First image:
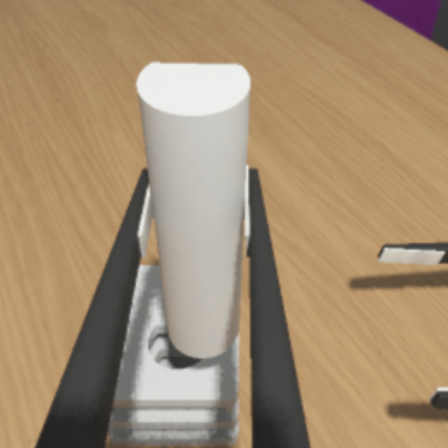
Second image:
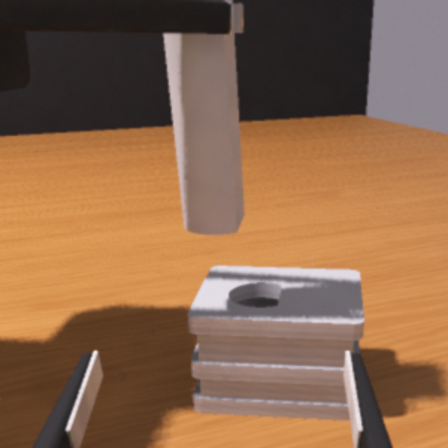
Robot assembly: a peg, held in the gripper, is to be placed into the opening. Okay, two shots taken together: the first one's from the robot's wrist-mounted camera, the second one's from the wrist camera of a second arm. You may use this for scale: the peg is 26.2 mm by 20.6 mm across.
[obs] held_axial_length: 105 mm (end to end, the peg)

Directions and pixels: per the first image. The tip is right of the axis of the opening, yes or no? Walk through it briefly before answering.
Tip at [203, 324], opening at [179, 340]
Gap along the axis ≈ 32.0 mm
Pushed straight in, it lands at [207, 369]
Its miss has a component of 24.5 px right
Scale that way ≈ 2.44 px/mm
Offset = 24.5 / 2.44 = 10.0 mm
Answer: yes
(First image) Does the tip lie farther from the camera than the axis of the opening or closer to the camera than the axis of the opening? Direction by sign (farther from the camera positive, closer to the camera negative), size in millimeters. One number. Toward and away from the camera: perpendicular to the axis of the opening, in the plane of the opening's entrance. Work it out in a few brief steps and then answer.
The first image: tip at [203, 324], opening at [179, 340]
The second image: tip at [220, 223], opening at [261, 294]
Let g be the gap along the axis, d the offset away from the first image's camera, and s the offset to the right in the first image
s ≈ 10.0 mm
In the first image it looks 4.0 mm out along the axis: 0.53 g + 0.85 d - 0.03 s = 4.0
In the second image it looks 25.5 mm out along the axis: 0.93 g + 0.02 d - 0.38 s = 25.5
Solving: g = 31.8 mm, d = -14.8 mm
Answer: -14.8
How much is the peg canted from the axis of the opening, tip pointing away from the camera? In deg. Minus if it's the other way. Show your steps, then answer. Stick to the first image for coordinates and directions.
If it were straight, the peg would be seen about 33° from end-on
It's seen about 31° from end-on
Its rear end leans 33 - 31 = 2° closer to the camera, so its tip points farther from the camera
Answer: 2
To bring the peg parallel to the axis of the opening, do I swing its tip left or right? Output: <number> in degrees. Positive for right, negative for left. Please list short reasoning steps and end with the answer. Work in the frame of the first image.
Tip at [203, 324]
50 mm back along its center line: [200, 235]
If it were straight, that would be at [196, 231]
The difference has a component of 3.2 px right
At about 3.31 px/mm, that's 3.2 / 3.31 = 1.0 mm
Its rear end leans asin(1.0 / 50) = 1° that way, so its tip points left
Answer: 1
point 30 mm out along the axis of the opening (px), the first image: [173, 297]
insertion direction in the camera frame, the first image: [0.00, 0.75, 0.66]
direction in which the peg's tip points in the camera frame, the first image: [-0.03, 0.73, 0.68]
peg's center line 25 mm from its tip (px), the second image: [214, 152]
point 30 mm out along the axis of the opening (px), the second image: [260, 220]
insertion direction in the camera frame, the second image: [0.00, 0.88, 0.47]
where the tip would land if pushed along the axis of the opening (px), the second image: [223, 305]
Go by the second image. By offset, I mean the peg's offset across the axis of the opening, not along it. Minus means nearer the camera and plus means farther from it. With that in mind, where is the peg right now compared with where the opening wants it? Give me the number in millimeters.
-10.4 mm
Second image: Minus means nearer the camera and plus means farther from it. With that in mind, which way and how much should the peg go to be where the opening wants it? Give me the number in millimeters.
+10.4 mm
